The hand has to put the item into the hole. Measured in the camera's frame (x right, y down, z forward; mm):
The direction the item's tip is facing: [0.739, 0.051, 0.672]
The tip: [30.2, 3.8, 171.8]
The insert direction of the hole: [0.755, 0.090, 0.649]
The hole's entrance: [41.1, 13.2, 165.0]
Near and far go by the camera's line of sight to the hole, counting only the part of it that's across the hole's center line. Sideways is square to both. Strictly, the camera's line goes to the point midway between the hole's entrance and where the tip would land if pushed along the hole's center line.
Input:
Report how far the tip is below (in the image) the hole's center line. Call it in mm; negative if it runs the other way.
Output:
-8.5

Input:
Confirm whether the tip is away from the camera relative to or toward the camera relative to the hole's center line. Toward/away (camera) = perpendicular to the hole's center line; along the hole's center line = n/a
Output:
away

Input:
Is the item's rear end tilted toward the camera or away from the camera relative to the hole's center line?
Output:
toward

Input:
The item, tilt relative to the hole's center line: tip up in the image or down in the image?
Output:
up
